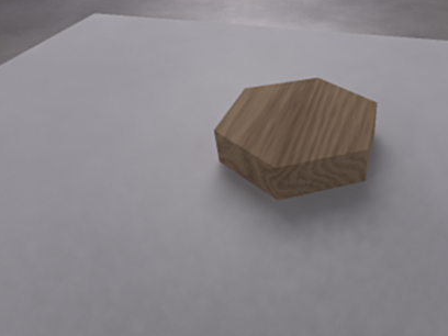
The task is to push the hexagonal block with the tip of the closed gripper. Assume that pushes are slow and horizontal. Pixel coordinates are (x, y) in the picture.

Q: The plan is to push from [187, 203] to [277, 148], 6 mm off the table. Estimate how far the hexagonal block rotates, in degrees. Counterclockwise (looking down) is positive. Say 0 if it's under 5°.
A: 0

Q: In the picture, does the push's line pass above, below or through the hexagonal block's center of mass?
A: Through it

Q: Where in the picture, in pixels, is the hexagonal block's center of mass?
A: [300, 131]
